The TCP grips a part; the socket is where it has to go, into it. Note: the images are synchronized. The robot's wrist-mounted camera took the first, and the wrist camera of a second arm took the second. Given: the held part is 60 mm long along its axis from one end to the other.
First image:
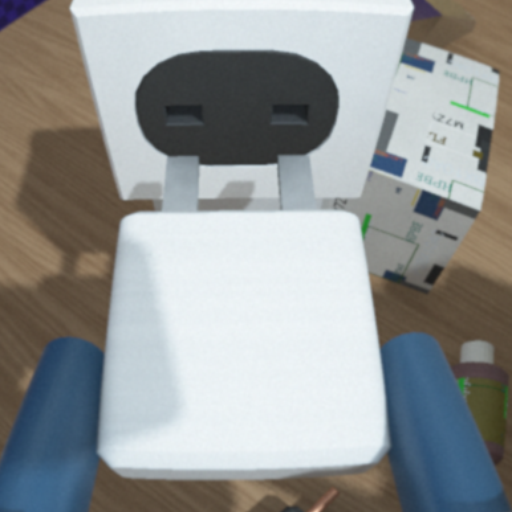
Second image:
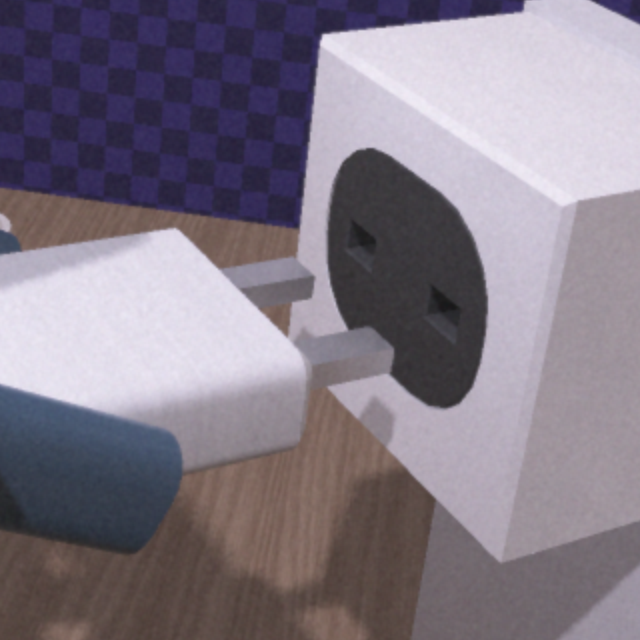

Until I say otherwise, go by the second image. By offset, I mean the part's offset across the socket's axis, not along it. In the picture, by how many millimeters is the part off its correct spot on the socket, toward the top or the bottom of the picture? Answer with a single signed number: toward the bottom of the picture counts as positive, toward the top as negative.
+3.3 mm
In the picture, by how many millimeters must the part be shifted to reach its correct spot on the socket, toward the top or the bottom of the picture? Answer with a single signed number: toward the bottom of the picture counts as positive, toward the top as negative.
-3.3 mm
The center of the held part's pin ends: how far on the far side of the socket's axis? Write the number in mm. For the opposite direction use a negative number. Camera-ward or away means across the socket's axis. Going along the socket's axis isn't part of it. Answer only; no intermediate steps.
2.1
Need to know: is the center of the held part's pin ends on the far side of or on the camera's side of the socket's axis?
Far side
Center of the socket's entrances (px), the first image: (237, 114)
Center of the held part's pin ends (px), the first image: (238, 160)
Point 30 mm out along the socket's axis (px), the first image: (239, 236)
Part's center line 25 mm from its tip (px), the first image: (240, 268)
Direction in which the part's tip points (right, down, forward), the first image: [-0.01, -0.83, 0.56]
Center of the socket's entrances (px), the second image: (399, 277)
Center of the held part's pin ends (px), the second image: (342, 311)
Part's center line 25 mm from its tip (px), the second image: (189, 340)
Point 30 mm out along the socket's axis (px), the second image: (218, 313)
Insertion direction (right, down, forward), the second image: [0.89, -0.17, 0.42]
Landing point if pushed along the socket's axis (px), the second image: (396, 300)
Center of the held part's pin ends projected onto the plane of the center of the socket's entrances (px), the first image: (237, 127)
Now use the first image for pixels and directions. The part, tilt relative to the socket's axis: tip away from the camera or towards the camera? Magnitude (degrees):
1 degree away
